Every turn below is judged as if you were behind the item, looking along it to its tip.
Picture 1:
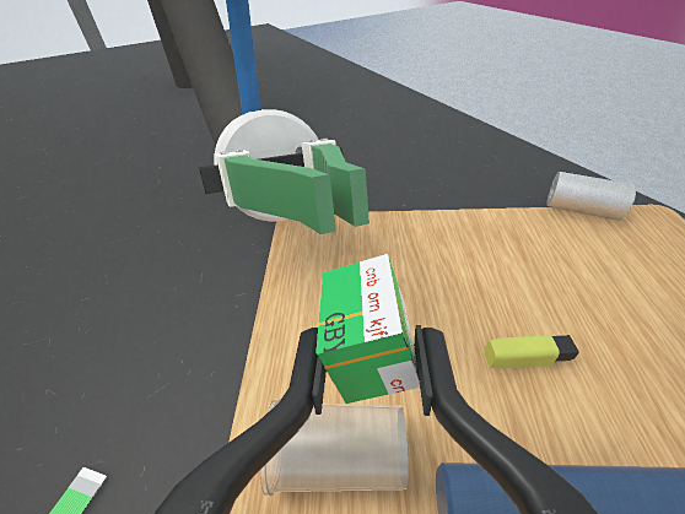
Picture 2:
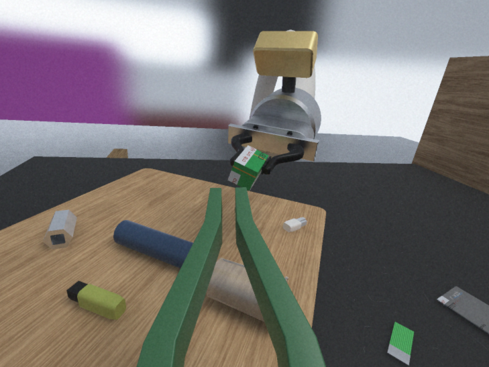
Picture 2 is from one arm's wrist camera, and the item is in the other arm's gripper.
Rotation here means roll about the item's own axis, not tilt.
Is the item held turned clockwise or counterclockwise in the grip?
counterclockwise
